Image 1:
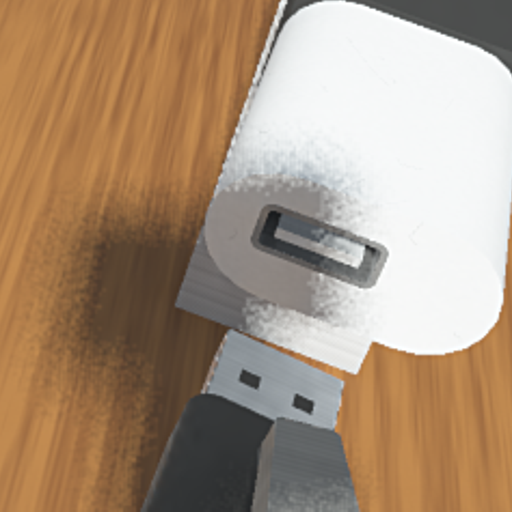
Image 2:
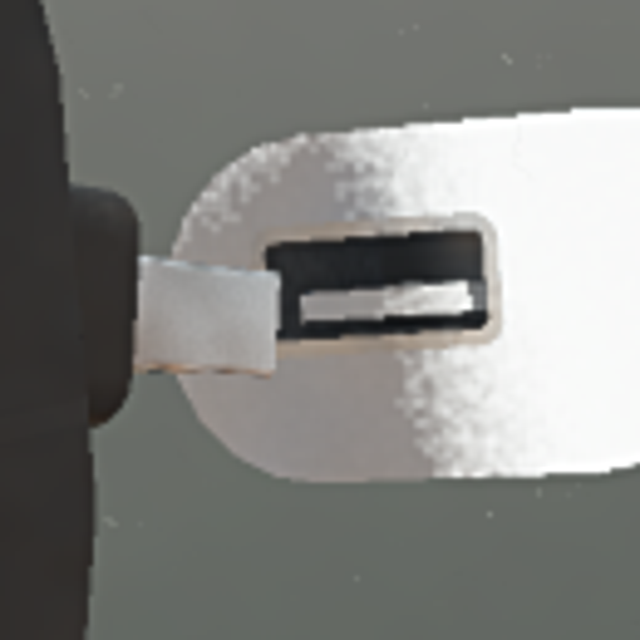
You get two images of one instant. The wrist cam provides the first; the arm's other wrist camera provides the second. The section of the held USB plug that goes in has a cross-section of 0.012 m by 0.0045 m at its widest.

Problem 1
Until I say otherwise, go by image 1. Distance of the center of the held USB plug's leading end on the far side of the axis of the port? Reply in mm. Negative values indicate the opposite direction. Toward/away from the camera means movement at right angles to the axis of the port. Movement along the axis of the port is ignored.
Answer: +1

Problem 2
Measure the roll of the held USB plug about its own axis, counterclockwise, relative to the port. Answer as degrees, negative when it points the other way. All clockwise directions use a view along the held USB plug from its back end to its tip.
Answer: -4.2

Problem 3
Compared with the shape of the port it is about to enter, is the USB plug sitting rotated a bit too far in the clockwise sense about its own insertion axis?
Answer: Yes

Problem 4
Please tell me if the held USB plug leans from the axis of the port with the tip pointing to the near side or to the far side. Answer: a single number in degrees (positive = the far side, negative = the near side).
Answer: +6.8

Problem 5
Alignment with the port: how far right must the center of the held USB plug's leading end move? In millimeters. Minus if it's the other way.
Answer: +1
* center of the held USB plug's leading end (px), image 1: [278, 370]
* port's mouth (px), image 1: [319, 246]
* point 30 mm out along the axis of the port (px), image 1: [258, 463]
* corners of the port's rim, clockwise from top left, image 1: [270, 208], [382, 250], [367, 284], [257, 242]
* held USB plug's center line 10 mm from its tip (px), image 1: [258, 440]
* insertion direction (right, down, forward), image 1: [0.22, -0.47, 0.85]
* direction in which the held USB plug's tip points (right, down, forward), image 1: [0.20, -0.37, 0.91]
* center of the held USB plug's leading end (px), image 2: [165, 322]
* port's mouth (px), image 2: [375, 285]
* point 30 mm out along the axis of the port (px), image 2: [14, 324]
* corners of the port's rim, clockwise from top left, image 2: [263, 243], [483, 227], [490, 329], [270, 342]
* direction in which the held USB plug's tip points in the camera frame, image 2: [0.39, 0.13, 0.91]
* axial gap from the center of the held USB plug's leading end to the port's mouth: 18 mm
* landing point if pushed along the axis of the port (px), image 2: [367, 298]
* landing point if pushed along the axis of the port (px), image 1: [313, 249]

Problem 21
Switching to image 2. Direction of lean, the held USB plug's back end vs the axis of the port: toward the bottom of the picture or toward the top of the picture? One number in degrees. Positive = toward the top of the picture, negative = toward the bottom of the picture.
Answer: +6.7

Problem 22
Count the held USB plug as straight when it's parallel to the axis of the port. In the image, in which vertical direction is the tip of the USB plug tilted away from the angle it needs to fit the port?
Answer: Down
